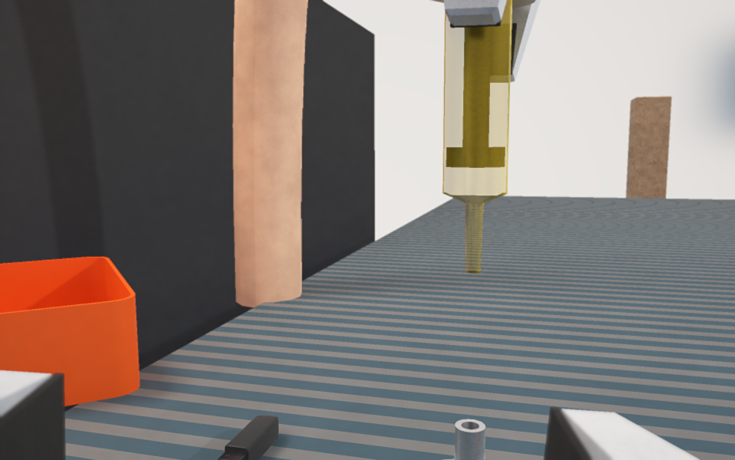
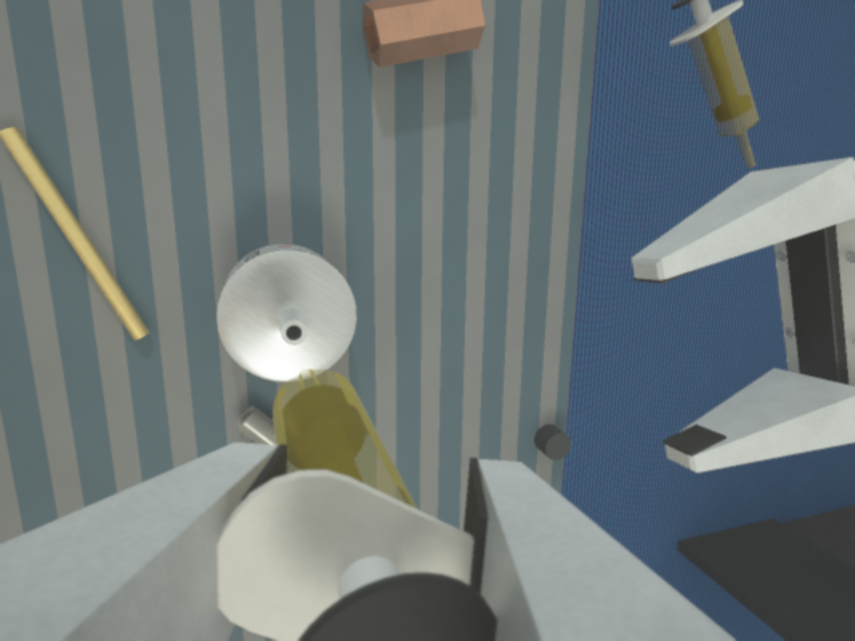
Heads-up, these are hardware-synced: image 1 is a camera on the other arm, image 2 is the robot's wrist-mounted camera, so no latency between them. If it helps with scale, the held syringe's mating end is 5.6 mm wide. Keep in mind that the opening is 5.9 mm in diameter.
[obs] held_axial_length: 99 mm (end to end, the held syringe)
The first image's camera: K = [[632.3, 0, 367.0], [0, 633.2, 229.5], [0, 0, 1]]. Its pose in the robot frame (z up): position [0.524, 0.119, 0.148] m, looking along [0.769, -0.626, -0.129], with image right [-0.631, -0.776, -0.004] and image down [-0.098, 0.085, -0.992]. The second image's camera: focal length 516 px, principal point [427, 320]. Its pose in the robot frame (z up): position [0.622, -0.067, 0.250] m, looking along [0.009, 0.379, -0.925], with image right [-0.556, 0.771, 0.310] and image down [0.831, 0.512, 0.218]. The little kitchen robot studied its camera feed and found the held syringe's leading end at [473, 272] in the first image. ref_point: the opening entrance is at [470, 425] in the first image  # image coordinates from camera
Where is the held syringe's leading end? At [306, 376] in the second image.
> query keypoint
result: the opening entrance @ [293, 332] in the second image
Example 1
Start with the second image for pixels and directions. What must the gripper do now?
It's lined up and straight, so slide it straight in.
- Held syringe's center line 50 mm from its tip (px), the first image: [476, 109]
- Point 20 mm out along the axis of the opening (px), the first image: [471, 366]
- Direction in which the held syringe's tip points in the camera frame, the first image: [0.00, 0.99, 0.13]
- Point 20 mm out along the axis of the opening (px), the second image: [298, 347]
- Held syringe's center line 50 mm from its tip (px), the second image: [331, 459]
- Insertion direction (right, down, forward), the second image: [-0.31, -0.22, 0.93]
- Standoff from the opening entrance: 51 mm
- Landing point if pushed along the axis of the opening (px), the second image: [293, 332]
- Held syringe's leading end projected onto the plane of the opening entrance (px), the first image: [470, 425]
